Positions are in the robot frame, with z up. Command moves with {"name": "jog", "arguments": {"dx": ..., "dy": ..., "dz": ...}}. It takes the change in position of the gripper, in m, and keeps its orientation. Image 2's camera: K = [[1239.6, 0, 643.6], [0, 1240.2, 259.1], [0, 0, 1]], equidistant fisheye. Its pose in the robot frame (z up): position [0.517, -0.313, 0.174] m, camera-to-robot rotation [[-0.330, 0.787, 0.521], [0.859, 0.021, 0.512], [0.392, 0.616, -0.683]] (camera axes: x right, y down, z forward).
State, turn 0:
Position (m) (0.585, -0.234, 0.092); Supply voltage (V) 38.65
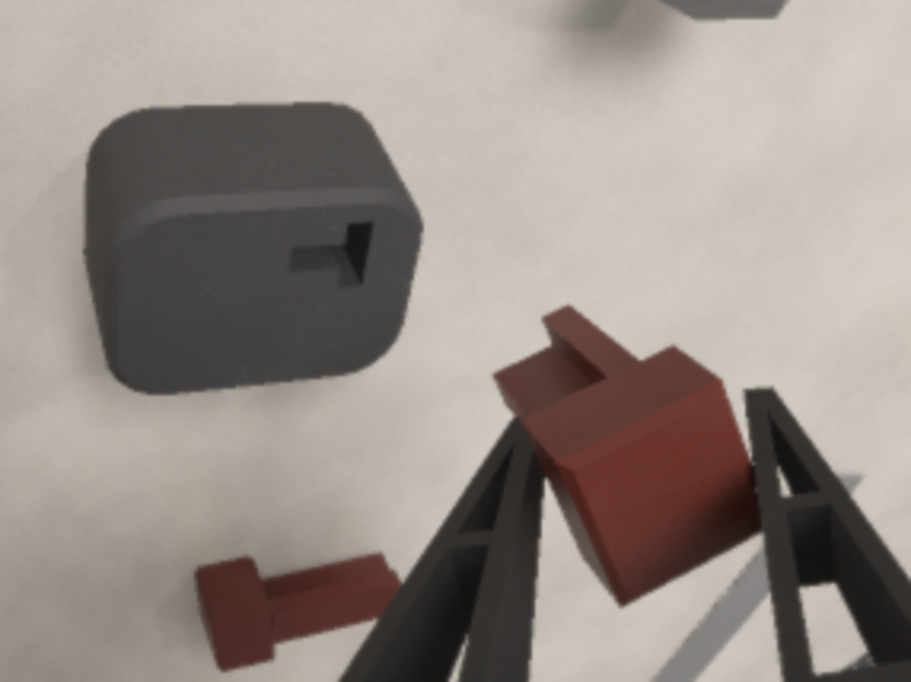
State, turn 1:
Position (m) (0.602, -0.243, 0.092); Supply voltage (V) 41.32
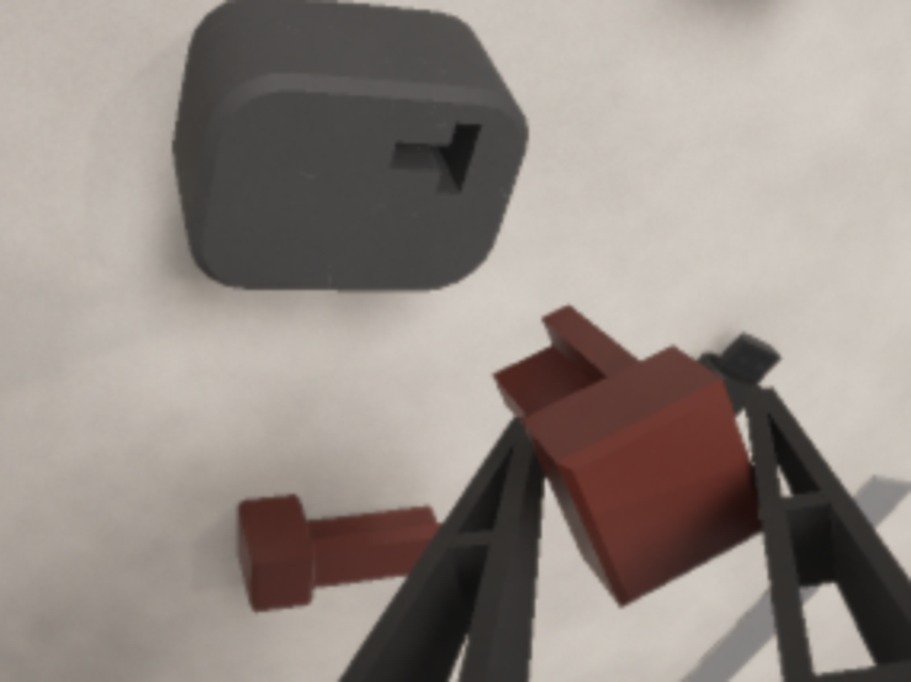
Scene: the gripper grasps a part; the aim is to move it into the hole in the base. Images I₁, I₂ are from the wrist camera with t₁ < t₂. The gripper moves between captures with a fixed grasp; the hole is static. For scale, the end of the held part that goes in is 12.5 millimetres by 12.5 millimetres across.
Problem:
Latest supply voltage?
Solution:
41.32 V

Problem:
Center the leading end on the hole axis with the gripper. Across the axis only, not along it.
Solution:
{"name": "jog", "arguments": {"dx": -0.002, "dy": -0.003, "dz": 0.000}}

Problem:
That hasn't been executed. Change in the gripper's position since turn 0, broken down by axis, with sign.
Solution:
(0.017, -0.009, 0.000)
